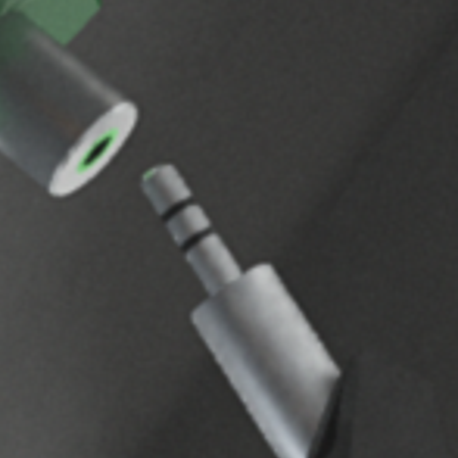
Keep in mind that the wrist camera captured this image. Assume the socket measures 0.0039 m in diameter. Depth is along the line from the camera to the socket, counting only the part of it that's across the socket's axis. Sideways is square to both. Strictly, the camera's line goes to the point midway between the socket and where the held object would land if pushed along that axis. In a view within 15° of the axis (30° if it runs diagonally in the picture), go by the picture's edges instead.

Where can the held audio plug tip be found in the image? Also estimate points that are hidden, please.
(154, 171)
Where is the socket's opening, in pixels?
(97, 150)
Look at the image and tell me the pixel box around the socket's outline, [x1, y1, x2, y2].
[82, 135, 111, 166]
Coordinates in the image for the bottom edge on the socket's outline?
(83, 166)
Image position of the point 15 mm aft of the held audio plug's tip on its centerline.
(236, 299)
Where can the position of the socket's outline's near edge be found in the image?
(92, 147)
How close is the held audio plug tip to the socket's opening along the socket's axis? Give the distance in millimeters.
5.5 mm
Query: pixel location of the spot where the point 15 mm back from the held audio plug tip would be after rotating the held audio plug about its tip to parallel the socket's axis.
(271, 268)
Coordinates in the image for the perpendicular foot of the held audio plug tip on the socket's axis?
(139, 185)
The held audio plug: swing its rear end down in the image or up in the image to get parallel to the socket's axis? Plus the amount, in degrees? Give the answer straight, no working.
17° up
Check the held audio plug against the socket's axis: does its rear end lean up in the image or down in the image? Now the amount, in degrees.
17° down
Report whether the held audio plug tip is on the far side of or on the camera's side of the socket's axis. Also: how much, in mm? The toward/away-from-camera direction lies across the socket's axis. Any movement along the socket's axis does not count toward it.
1.0 mm to the far side
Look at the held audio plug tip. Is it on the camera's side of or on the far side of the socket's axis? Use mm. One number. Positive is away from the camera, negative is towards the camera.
1.0
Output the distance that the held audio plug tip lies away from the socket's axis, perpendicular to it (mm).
2.1
